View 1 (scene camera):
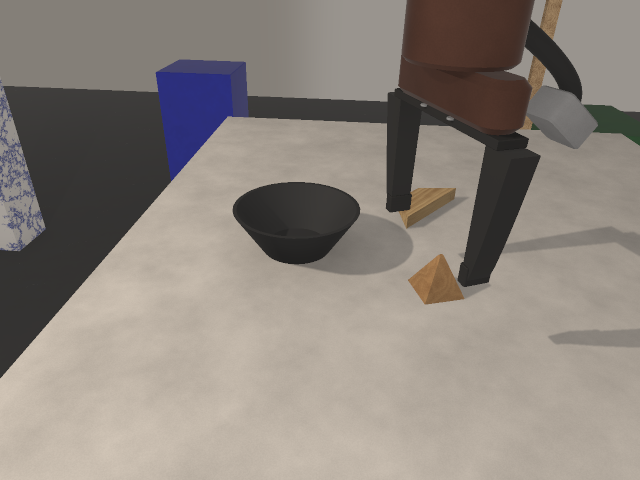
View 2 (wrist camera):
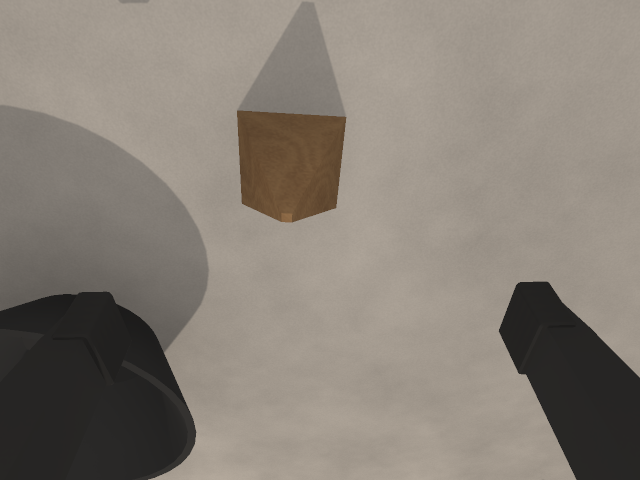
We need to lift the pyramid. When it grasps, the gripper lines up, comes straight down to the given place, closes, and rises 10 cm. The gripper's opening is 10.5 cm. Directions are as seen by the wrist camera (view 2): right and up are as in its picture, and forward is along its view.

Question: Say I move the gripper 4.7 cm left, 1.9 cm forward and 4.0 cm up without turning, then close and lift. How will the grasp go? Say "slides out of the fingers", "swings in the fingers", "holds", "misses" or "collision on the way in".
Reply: holds

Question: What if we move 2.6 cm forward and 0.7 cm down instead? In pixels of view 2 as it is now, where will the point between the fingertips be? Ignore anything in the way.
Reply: [316, 319]

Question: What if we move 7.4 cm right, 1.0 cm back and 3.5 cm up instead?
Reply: [612, 178]

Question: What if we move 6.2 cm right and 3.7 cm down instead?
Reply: [543, 445]

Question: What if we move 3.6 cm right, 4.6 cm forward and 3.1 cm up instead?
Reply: [409, 211]

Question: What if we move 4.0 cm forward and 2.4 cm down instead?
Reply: [316, 357]

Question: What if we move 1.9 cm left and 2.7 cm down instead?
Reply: [245, 412]

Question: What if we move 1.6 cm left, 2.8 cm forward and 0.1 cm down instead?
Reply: [270, 302]
